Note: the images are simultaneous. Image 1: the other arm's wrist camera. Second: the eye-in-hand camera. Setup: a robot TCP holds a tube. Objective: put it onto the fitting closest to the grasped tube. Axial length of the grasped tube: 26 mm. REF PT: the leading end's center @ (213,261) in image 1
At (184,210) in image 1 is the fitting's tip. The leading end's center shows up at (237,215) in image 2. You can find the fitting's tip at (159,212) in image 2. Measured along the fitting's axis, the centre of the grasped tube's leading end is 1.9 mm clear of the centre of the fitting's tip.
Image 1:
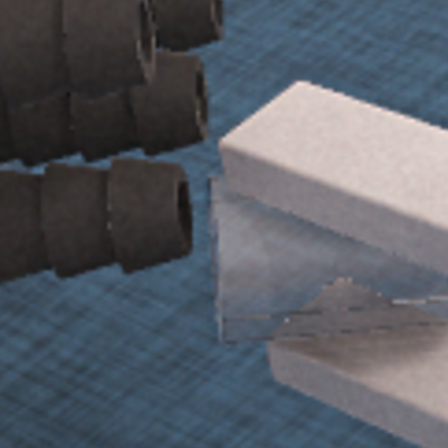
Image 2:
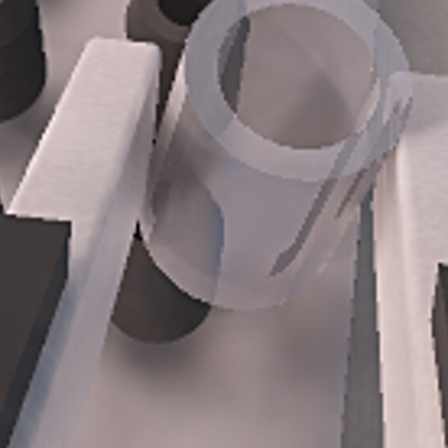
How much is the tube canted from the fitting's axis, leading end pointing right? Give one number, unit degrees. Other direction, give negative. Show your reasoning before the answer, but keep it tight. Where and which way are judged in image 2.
Leading end at (237,215)
20 mm back along its center line: (283,109)
If it were straight, that would be at (250,145)
The difference has a component of 30.7 px right
At about 12.82 px/mm, that's 30.7 / 12.82 = 2.4 mm
Its rear end leans asin(2.4 / 20) = 7° that way, so its leading end points left
So: -7
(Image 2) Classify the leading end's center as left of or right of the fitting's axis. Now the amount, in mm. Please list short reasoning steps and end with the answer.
Leading end at (237,215), fitting at (159,212)
Gap along the axis ≈ 1.9 mm
Pushed straight on, it lands at (236,221)
Its miss has a component of 77.5 px right
Scale that way ≈ 11.23 px/mm
Offset = 77.5 / 11.23 = 6.9 mm
So: right, 6.9 mm
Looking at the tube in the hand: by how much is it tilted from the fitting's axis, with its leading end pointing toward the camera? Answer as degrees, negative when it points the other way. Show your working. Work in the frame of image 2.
Leading end at (237,215)
20 mm back along its center line: (283,109)
If it were straight, that would be at (250,145)
The difference has a component of 41.1 px away from the camera
At about 12.23 px/mm, that's 41.1 / 12.23 = 3.4 mm
Its rear end leans asin(3.4 / 20) = 10° that way, so its leading end points toward the camera
So: +10
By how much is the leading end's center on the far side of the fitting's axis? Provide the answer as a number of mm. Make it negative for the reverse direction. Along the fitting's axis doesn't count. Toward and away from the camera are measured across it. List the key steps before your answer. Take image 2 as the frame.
Image 2: leading end at (237,215), fitting at (159,212)
Image 1: leading end at (213,261), fitting at (184,210)
Let g be the gap along the axis, d the offset away from image 2's camera, and s the offset to the right in image 2
s ≈ 6.9 mm
In image 2 it looks -0.1 mm out along the axis: 0.27 g + 0.96 d - 0.08 s = -0.1
In image 1 it looks 2.6 mm out along the axis: 0.98 g + 0.14 d + 0.11 s = 2.6
Solving: g = 1.9 mm, d = -0.1 mm
So: -0.1
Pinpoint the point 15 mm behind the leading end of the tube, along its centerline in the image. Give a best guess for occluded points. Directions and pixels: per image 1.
(356,248)
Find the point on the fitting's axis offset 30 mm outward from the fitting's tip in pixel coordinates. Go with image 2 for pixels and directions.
(162,101)
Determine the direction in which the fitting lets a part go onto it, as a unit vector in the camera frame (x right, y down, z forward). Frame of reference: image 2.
[-0.06, 0.42, 0.91]
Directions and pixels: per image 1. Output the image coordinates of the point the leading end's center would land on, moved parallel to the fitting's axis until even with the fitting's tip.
(195,263)
